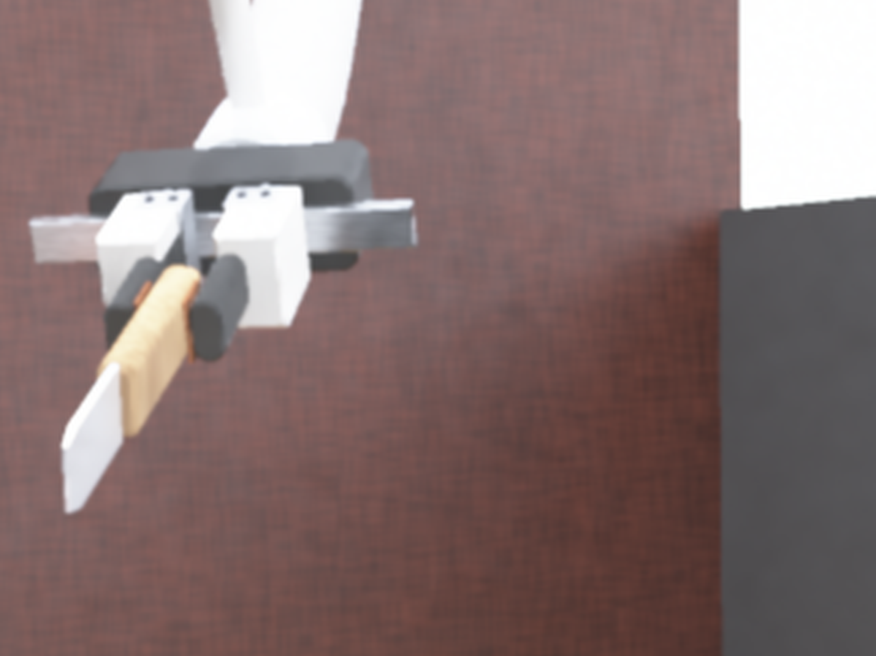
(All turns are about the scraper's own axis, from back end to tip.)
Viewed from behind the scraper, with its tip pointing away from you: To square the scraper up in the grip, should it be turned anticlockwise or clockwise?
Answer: Clockwise
